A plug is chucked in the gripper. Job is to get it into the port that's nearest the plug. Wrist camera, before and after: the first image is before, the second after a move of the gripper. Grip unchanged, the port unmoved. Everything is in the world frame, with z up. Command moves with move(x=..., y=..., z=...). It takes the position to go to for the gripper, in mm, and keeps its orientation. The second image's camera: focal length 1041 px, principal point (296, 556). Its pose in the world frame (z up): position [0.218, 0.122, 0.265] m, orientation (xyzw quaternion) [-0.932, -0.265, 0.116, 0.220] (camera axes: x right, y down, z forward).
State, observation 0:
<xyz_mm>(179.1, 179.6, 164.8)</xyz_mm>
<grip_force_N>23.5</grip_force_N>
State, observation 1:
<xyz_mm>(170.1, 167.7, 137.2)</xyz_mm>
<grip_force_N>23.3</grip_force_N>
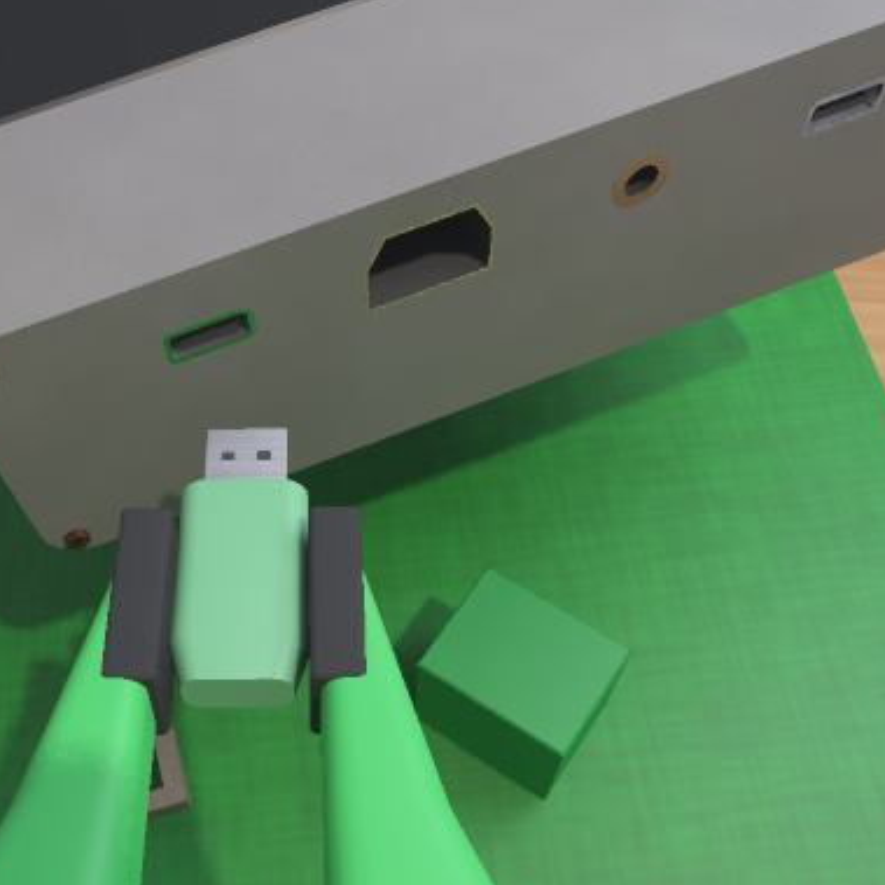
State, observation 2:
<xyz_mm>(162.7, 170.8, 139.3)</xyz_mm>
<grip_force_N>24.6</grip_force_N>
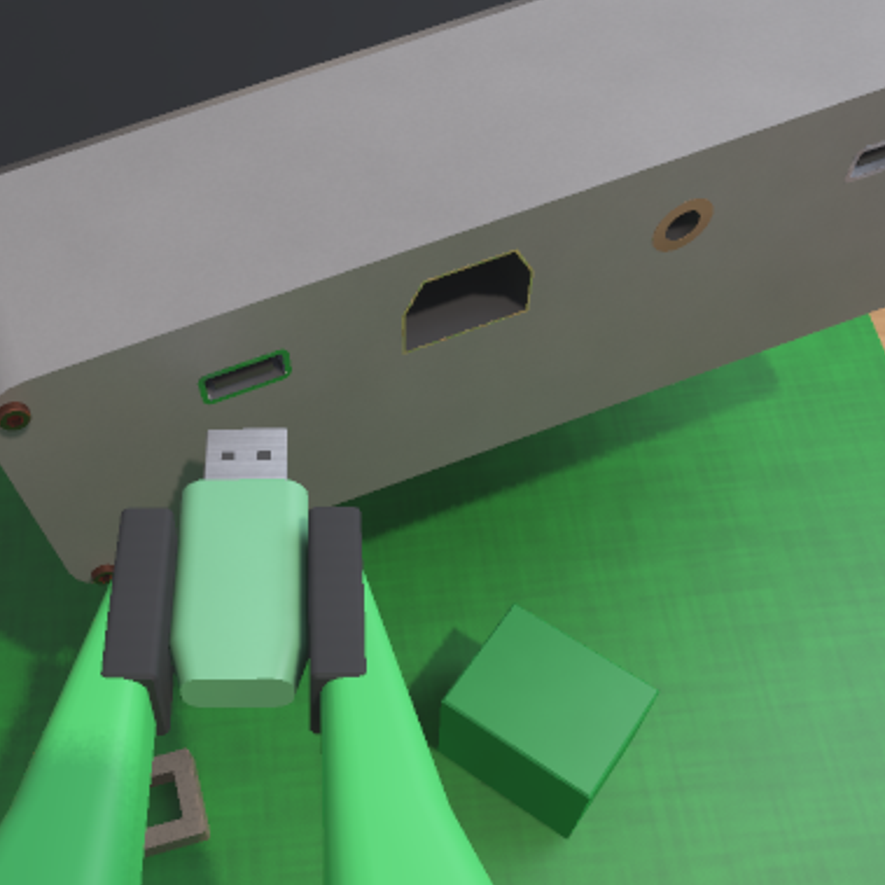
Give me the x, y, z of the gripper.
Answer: (162.7, 170.8, 139.3)

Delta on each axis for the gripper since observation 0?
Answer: (-16.4, -8.8, -25.5)

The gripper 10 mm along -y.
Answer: move(x=162.7, y=160.8, z=139.3)
